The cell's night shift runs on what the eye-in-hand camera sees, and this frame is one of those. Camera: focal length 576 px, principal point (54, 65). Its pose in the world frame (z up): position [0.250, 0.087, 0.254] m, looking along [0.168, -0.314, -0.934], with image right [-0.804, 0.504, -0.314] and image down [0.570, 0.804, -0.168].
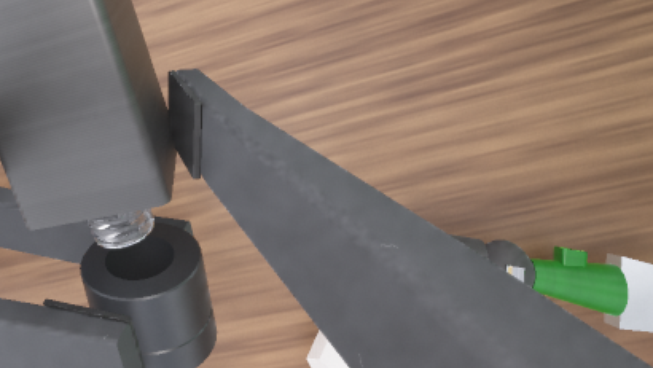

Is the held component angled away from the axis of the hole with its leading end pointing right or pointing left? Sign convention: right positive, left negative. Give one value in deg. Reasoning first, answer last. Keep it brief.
Leading end at (124, 230)
50 mm back along its center line: (56, 42)
If it were straight, that would be at (79, 38)
The difference has a component of 23.2 px left
At about 4.43 px/mm, that's 23.2 / 4.43 = 5.2 mm
Its back end leans asin(5.2 / 50) = 6° that way, so its leading end points right
Final answer: 6

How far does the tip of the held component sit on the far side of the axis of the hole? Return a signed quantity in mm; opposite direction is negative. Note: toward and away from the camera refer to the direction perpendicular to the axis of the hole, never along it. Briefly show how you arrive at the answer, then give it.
Leading end at (124, 230), hole at (139, 256)
Gap along the axis ≈ 7.7 mm
Pushed straight in, it lands at (131, 257)
Its miss has a component of 1.3 px farther from the camera
Scale that way ≈ 2.46 px/mm
Offset = 1.3 / 2.46 = 0.5 mm
Final answer: 0.5

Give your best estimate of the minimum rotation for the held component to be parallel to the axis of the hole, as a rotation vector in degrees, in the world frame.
[-3, -2, -6]

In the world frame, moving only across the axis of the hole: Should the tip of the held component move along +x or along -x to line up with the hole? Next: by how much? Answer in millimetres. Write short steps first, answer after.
Move right ≈ 2.0 mm, along [-0.92, 0.33, -0.21]
Move farther from the camera ≈ -0.5 mm, along [0.01, -0.53, -0.85]
x: 2.0 × -0.92 + -0.5 × 0.01 = -1.8 mm
Final answer: -x, 1.8 mm

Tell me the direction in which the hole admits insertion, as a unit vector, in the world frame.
[0.39, 0.78, -0.48]

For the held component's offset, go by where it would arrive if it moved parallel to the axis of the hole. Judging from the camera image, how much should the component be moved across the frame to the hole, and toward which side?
2.0 mm toward the right

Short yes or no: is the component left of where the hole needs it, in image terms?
Yes

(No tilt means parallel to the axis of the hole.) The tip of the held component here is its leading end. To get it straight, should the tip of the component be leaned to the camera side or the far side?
Lean it 4° to the far side.

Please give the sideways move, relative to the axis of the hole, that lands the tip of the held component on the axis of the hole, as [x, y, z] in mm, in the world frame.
[-1.8, 0.9, 0.1]

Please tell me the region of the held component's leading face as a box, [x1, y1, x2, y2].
[97, 214, 153, 248]

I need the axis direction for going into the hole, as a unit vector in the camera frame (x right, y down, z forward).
[0.24, 0.93, 0.27]

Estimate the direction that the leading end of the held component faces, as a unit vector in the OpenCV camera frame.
[0.34, 0.92, 0.20]
